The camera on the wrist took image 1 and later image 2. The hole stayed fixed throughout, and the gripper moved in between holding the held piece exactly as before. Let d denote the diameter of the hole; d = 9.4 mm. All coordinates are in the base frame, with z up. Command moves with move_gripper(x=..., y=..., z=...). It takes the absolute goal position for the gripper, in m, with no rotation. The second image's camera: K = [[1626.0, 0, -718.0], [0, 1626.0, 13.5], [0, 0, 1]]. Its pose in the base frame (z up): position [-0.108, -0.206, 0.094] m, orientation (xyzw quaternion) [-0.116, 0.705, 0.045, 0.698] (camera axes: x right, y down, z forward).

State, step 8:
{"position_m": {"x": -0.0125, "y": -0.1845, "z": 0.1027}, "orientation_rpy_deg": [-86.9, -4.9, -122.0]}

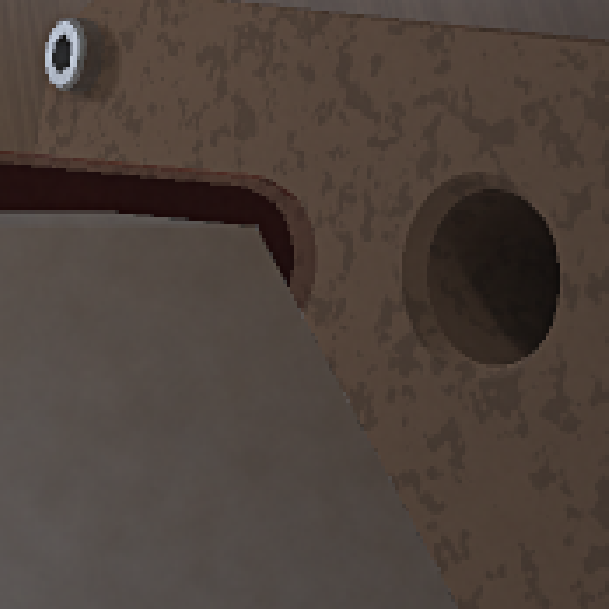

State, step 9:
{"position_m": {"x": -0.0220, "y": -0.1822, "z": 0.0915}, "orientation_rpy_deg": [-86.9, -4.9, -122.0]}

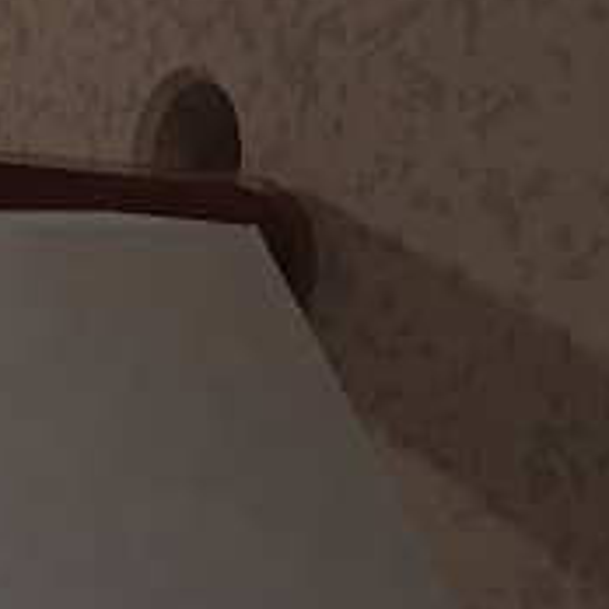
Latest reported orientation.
[-86.9, -4.9, -122.0]
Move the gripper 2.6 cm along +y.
move_gripper(x=-0.0220, y=-0.1562, z=0.0915)
